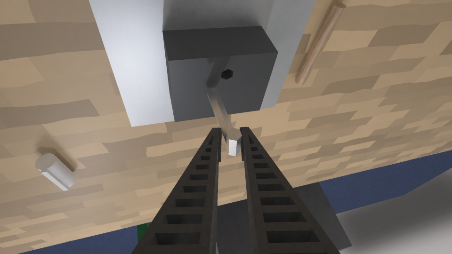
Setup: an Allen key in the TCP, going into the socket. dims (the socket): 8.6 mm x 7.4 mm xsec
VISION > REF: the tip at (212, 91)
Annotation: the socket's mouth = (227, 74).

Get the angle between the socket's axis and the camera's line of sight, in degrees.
44°
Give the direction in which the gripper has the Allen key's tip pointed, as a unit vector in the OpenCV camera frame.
[-0.31, -0.81, 0.49]
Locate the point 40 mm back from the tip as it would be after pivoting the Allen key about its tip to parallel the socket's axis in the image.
(229, 143)
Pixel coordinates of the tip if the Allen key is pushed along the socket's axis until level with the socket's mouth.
(210, 87)
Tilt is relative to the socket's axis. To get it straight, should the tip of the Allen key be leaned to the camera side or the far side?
Lean it 6° to the far side.
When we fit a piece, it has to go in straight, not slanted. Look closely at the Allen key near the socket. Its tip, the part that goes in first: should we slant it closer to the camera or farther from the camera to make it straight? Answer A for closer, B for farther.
B
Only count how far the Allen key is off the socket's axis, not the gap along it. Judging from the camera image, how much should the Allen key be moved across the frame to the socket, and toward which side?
12.5 mm toward the right
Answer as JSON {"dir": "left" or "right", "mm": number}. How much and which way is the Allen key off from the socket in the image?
{"dir": "left", "mm": 12.5}
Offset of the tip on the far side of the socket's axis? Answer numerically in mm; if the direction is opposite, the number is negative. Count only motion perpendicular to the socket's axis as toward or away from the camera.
+5.4
